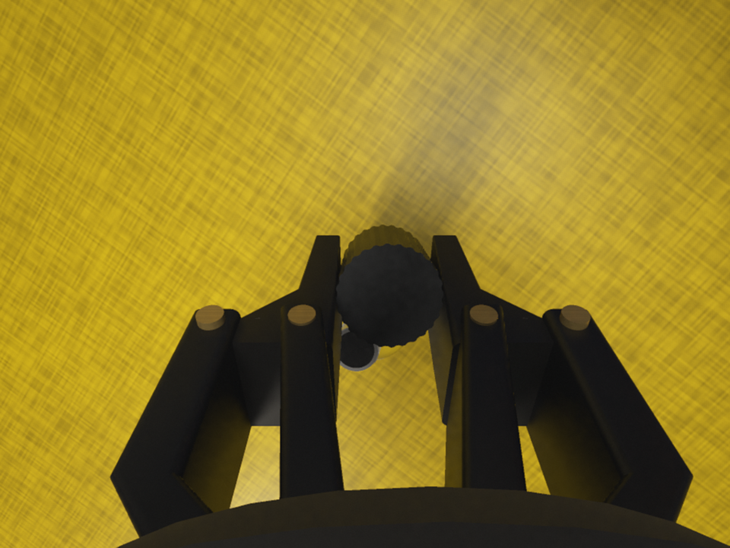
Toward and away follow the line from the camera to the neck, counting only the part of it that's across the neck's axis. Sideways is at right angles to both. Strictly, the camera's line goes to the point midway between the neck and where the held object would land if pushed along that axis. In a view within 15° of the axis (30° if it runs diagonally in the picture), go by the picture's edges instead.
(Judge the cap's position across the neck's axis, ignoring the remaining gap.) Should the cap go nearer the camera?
No
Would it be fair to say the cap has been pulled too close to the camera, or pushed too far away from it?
pulled
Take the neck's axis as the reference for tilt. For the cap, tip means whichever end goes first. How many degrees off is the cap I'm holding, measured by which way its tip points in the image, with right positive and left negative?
-8°
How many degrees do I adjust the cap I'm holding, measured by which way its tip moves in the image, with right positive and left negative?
8°
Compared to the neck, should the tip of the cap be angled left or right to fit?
Right.
